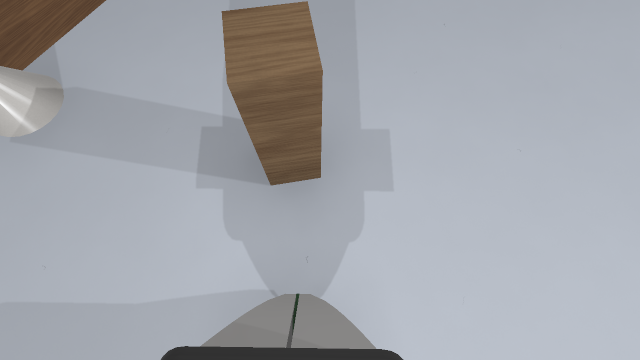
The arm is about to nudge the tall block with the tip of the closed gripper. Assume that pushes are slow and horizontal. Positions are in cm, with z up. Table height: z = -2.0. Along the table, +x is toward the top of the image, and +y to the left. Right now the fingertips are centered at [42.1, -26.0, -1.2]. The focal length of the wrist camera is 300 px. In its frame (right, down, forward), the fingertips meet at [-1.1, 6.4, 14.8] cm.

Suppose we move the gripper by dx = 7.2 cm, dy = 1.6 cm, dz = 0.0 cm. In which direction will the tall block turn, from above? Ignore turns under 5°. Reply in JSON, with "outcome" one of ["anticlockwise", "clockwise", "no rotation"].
{"outcome": "clockwise"}
